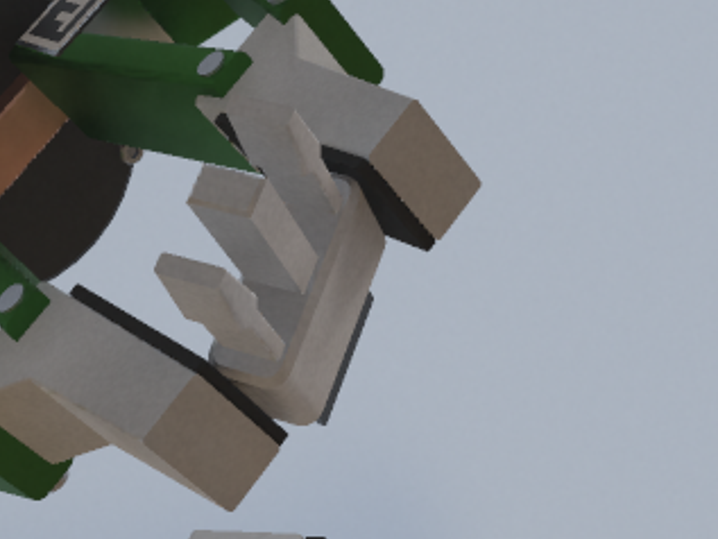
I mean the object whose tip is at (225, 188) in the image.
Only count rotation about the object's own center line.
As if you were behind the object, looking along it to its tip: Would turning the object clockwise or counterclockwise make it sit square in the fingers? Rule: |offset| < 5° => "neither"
Counterclockwise
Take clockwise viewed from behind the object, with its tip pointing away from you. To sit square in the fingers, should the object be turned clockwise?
No
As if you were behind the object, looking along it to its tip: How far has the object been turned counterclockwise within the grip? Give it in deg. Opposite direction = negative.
-17
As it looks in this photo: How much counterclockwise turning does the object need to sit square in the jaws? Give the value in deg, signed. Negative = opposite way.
-17
